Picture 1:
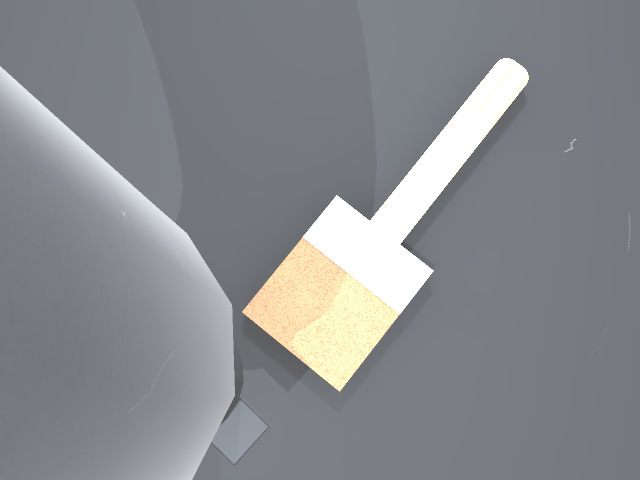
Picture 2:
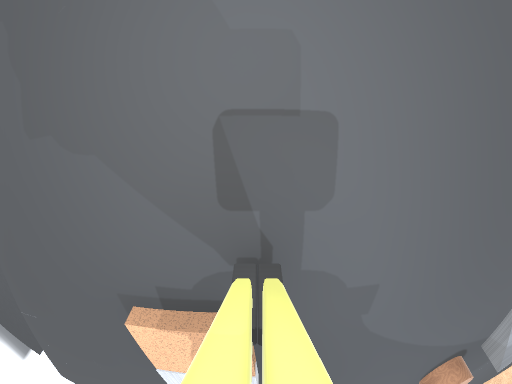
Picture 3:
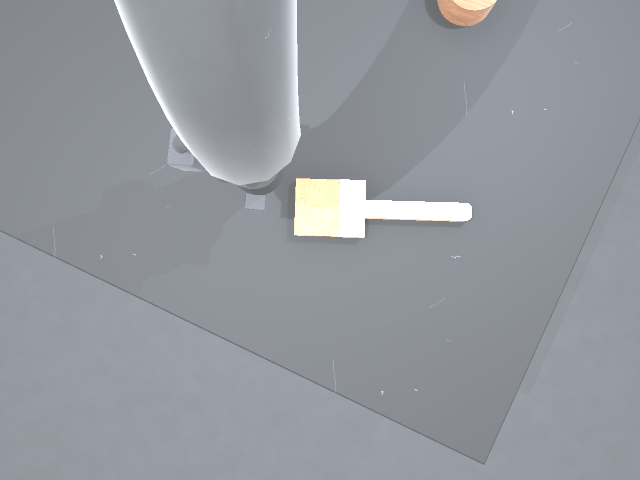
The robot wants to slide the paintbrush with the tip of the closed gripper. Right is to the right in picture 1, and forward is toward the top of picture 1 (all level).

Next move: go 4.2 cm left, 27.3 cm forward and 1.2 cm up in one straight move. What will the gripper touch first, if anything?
The cylinder
